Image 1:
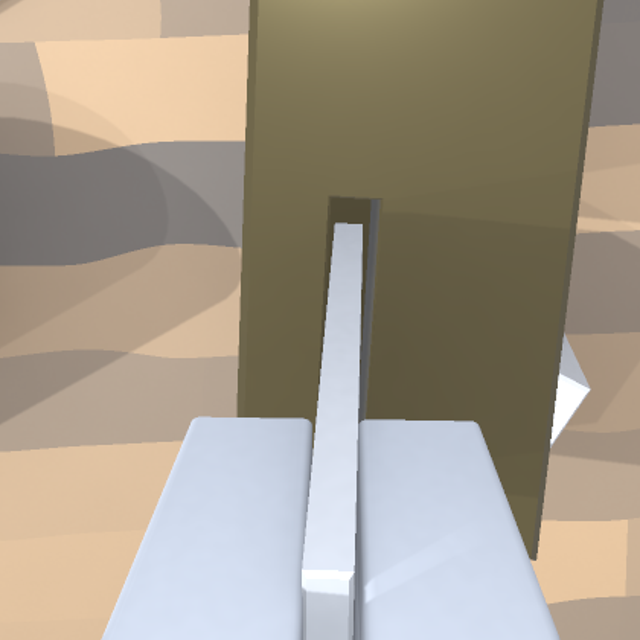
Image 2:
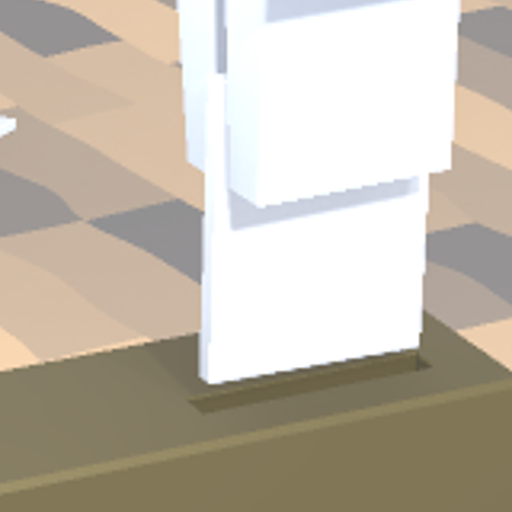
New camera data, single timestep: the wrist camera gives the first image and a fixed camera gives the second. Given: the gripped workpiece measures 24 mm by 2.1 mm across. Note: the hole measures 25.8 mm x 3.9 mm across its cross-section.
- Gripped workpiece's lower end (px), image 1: (346, 362)
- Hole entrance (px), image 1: (346, 348)
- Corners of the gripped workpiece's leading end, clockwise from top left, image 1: (335, 222), (362, 222), (357, 491), (331, 490)
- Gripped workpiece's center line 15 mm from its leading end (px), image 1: (339, 505)
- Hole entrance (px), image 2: (311, 382)
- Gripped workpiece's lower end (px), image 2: (310, 362)
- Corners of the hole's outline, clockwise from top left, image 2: (187, 398), (415, 352), (433, 366), (203, 413)
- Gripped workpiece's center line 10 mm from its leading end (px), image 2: (314, 270)
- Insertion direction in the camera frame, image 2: [0.05, 0.94, 0.33]
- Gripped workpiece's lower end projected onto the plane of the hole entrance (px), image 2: (310, 382)
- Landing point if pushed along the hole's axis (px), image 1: (346, 347)

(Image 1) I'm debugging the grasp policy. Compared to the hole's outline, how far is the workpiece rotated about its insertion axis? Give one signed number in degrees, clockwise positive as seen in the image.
-2°

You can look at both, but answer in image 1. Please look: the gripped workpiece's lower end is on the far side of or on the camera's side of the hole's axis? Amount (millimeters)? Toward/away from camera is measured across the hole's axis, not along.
0.1 mm to the camera's side

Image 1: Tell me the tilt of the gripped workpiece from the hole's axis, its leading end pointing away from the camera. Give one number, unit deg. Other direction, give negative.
-2

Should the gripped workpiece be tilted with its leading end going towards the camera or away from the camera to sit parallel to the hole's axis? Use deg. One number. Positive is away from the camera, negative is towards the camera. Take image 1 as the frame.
2

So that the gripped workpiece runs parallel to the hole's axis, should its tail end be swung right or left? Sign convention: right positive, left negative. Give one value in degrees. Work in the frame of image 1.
2

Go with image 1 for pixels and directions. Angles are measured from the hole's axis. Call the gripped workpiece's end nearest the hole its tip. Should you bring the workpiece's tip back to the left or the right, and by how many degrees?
The left, 2°

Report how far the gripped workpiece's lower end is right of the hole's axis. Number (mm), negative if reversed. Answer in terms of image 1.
0.0

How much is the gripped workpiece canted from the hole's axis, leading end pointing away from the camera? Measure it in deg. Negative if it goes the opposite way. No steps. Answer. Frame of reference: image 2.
1
